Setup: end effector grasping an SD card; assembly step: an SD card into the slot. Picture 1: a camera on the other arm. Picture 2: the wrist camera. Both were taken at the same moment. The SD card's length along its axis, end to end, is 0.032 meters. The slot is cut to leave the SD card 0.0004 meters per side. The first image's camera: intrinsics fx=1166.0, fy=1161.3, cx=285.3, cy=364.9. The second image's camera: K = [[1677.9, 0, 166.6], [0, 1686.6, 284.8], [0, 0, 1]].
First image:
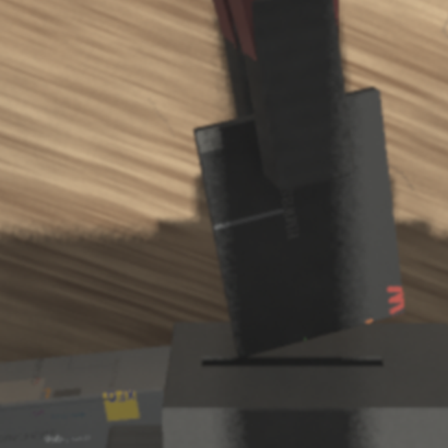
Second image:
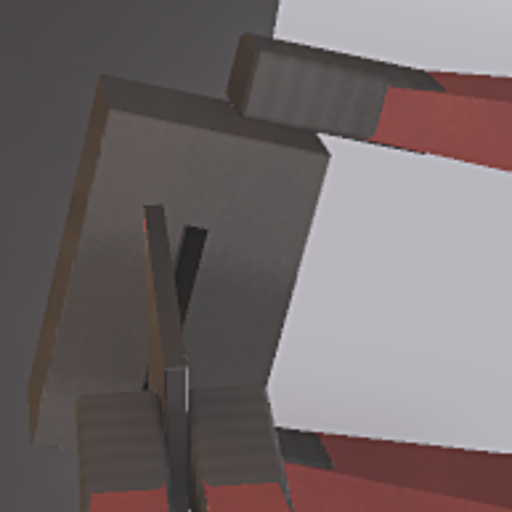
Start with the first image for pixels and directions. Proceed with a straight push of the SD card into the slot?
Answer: No. Tilt the SD card's rear end 9° to the right, pivoting on its leading end. Twist it 15° clockwise, as seen from its rear end. Shift the SD card 4 mm to the left and 3 mm nearer to the camera. Then slide it straight in.
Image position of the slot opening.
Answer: x=292, y=361
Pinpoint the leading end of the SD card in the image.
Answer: x=321, y=333
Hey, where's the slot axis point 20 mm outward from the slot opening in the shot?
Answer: x=294, y=224
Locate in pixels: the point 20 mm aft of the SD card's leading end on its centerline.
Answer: x=300, y=197
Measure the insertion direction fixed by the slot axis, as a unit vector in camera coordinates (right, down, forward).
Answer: [-0.01, 0.88, 0.47]
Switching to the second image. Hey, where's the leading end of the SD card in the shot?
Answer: x=155, y=301
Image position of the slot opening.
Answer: x=169, y=329
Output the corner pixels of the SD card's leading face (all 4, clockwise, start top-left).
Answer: x=143, y=204, x=163, y=203, x=167, y=392, x=148, y=393
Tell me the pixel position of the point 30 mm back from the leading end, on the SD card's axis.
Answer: x=176, y=464
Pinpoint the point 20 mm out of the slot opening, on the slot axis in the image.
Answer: x=189, y=404
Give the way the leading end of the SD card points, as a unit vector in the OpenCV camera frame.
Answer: [-0.07, -0.50, 0.86]
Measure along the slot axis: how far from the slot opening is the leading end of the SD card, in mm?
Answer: 3 mm
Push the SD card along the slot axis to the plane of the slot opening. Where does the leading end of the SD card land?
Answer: x=153, y=292
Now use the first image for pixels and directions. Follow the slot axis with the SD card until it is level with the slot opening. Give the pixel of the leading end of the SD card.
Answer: x=320, y=352
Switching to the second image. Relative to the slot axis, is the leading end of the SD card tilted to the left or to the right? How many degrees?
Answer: Right, 3°
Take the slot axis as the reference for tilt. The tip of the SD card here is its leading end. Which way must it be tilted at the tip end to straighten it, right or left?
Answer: left
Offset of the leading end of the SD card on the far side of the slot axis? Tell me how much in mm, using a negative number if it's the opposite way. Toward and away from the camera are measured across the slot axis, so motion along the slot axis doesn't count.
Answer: -5
